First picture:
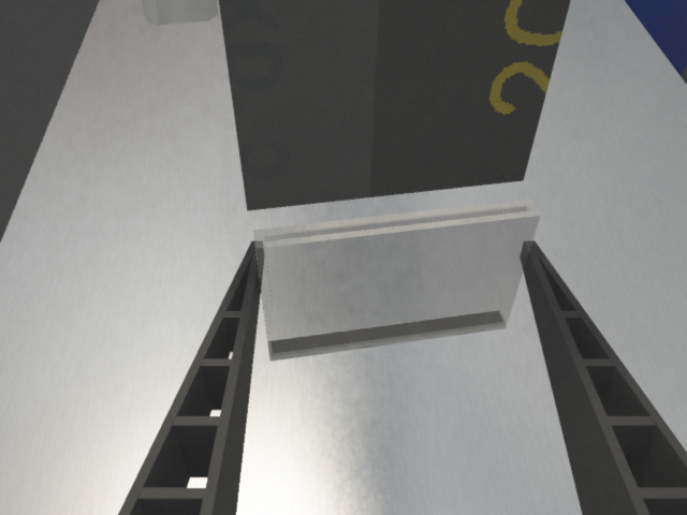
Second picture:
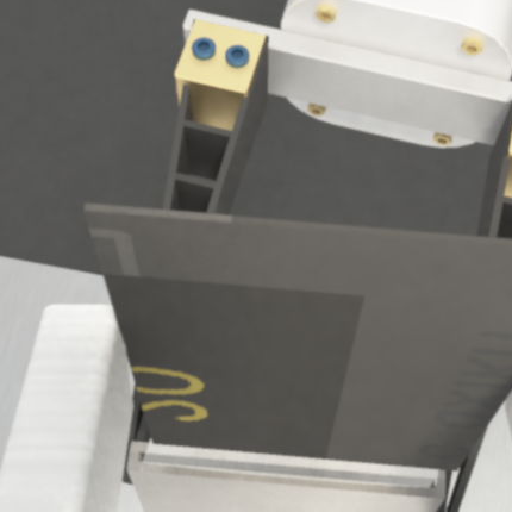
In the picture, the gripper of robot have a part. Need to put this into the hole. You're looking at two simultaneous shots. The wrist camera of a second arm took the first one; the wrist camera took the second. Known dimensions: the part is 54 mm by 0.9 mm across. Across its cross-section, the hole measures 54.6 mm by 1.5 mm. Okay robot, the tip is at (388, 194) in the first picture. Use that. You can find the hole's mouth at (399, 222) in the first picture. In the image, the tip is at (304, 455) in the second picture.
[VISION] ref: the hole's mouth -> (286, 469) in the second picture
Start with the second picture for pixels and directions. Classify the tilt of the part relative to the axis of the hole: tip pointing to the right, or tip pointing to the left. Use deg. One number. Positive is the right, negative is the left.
0

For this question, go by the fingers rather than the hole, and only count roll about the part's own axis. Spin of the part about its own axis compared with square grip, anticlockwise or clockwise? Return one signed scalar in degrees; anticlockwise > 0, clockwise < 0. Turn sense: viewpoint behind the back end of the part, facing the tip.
-5

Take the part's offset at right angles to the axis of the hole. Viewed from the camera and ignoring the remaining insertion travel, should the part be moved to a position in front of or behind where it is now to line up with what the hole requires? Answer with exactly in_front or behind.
in_front

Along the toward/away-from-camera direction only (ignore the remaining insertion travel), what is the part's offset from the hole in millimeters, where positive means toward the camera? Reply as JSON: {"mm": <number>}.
{"mm": -0.8}

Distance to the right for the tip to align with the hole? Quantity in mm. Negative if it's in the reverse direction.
-2.9

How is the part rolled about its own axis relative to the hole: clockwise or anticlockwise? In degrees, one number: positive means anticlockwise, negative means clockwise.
0
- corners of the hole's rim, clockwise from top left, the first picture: (268, 234), (522, 206), (525, 210), (268, 240)
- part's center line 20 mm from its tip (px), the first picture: (395, 102)
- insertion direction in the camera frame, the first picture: [-0.01, 0.70, 0.71]
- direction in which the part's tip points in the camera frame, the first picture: [-0.01, 0.71, 0.71]
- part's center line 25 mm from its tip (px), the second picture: (311, 411)
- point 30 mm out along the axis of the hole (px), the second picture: (292, 418)
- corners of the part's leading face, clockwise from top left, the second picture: (161, 440), (448, 465), (448, 471), (160, 445)
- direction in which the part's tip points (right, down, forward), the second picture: [-0.02, 0.53, 0.84]
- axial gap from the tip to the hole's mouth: 8.1 mm
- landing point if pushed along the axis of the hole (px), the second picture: (302, 467)
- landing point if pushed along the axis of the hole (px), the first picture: (386, 226)

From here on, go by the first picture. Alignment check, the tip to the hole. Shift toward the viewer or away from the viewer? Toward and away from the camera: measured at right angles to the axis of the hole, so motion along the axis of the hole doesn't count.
away
